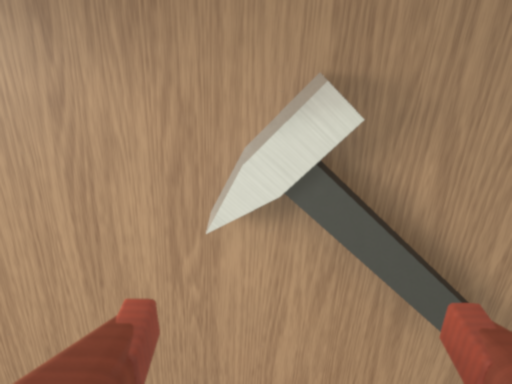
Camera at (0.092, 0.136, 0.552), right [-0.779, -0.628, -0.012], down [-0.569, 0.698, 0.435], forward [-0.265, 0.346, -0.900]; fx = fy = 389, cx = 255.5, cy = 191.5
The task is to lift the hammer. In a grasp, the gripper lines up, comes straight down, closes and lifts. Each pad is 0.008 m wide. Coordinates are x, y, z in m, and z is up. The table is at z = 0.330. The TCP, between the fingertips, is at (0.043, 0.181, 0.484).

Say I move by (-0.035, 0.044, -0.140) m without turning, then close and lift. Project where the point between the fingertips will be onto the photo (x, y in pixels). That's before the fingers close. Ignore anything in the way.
(274, 221)

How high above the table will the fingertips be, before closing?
0.014 m

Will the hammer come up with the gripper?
No
